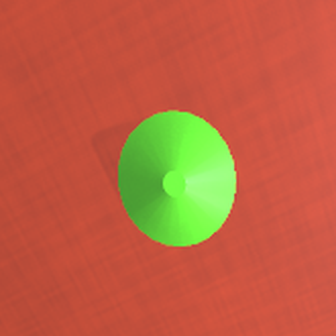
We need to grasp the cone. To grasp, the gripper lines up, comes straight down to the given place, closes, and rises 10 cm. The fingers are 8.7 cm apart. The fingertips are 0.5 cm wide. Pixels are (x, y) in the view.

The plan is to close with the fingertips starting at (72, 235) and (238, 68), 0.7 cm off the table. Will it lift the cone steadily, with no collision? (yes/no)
no
